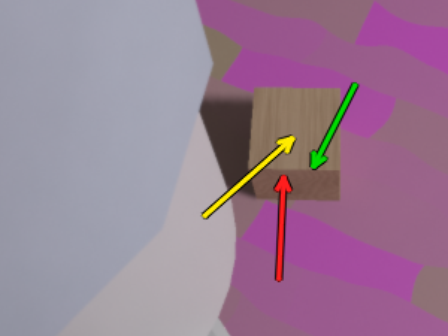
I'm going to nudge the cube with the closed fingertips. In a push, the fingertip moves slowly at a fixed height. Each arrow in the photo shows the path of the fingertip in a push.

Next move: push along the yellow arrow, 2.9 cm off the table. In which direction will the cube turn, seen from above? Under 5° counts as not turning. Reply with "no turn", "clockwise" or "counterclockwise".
no turn
